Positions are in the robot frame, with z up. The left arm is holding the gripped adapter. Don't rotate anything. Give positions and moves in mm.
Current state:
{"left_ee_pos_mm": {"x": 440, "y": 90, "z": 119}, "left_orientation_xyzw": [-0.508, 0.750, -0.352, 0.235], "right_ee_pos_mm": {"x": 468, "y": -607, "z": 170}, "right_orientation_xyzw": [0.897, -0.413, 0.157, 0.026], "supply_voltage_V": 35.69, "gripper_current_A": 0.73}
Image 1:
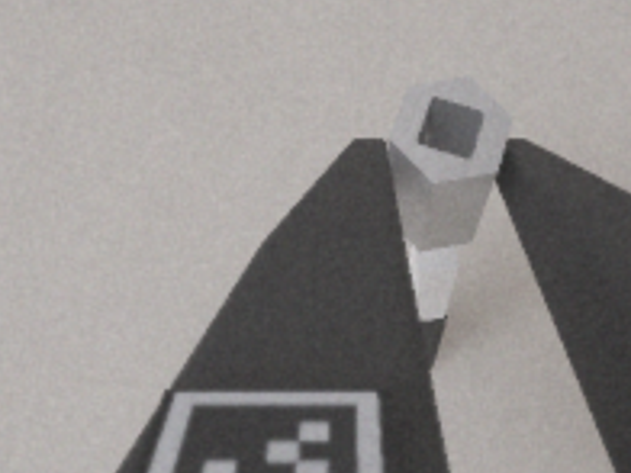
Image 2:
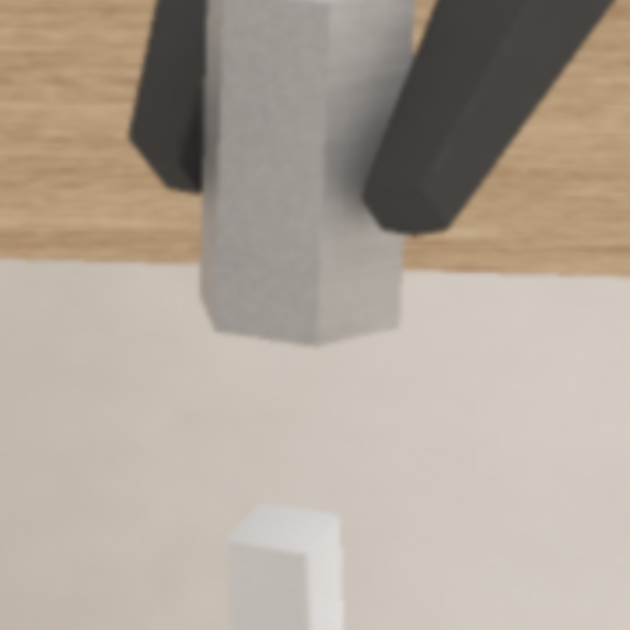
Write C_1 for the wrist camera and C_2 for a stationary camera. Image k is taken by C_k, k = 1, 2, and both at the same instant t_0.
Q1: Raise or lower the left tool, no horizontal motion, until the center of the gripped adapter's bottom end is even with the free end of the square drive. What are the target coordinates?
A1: {"x": 440, "y": 90, "z": 94}

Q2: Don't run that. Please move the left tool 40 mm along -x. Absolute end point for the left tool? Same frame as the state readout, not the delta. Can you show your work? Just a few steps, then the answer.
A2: Now at {"x": 440, "y": 90, "z": 119}
Move by {"x": -40, "y": 0, "z": 0}
x: 440 - 40 = 400
y: 90 + 0 = 90
z: 119 + 0 = 119
Answer: {"x": 400, "y": 90, "z": 119}
